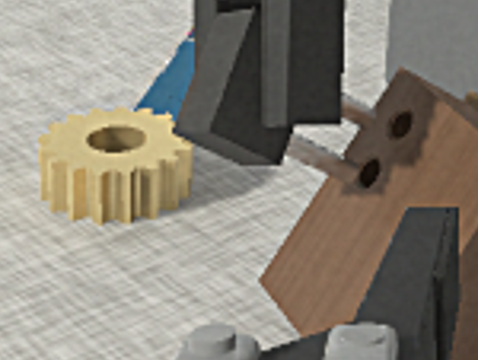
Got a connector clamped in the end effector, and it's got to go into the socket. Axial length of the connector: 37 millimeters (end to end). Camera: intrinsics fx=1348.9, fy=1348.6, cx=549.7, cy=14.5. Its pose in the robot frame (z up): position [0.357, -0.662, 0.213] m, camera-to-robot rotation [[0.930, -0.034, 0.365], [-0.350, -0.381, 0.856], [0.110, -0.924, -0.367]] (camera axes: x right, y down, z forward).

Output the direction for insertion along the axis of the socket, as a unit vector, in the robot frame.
[0.81, 0.19, -0.56]
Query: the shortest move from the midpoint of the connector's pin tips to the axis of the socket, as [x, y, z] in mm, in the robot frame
[1.0, 0.2, 1.5]
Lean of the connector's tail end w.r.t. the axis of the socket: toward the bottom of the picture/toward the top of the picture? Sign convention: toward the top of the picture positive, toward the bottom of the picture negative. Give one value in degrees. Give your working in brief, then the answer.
Tip at (359, 145)
30 mm back along its center line: (243, 86)
If it were straight, that would be at (246, 90)
The difference has a component of 2.1 px toward the top of the picture
At about 5.31 px/mm, that's 2.1 / 5.31 = 0.4 mm
Its tail end leans asin(0.4 / 30) = 1° that way, so its tip points toward the bottom of the picture
So: +1
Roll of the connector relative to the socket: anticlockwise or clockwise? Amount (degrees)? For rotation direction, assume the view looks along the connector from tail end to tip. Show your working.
Across its tip, its midline runs from (347, 183) to (371, 108)
Matched to the socket, that would run from (337, 179) to (381, 112)
So it's rolled about 28° anticlockwise
So: Anticlockwise, 28°
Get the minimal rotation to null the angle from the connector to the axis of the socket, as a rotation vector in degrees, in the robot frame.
[2, 0, 3]
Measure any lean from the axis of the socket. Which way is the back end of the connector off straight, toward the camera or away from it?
Away from the camera, by 3°.
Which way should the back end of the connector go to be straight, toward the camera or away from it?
Toward the camera, by 3°.
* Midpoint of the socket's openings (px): (383, 147)
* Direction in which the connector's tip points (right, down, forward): [0.65, 0.44, 0.62]
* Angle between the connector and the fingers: 66°
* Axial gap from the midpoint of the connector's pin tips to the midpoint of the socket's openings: 5.6 mm
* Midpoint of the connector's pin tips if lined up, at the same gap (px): (364, 138)
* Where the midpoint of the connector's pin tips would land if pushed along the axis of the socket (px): (378, 155)
